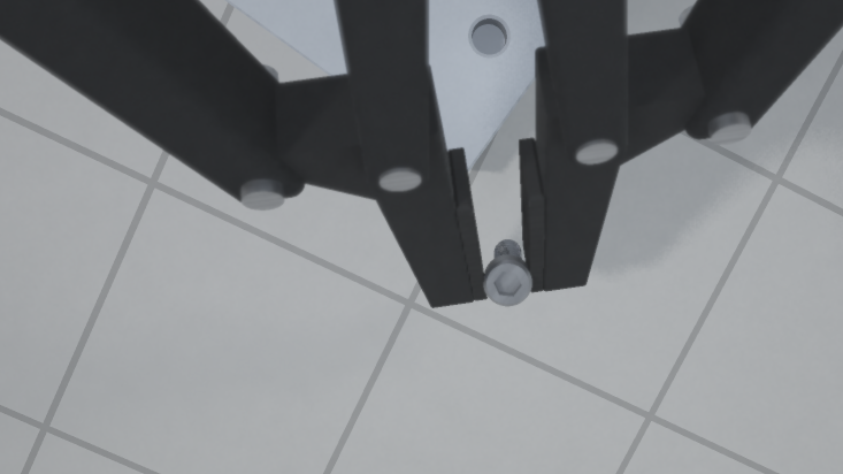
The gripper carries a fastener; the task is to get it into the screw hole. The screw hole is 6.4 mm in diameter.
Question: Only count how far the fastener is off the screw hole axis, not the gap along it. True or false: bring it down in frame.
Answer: False
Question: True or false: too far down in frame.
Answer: True
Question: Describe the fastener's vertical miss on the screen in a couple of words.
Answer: Too far down
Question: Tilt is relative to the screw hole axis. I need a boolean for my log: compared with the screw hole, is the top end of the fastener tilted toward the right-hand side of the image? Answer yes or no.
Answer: no
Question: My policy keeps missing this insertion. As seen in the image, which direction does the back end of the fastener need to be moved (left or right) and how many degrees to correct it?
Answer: Right, 2 degrees
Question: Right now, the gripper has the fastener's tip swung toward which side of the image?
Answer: Right
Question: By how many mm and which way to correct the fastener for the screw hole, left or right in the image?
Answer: 3.1 mm left
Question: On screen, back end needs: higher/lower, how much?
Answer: Higher, 5°
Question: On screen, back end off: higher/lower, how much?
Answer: Lower, 5°
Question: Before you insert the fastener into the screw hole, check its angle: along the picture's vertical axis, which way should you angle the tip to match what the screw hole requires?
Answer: Down
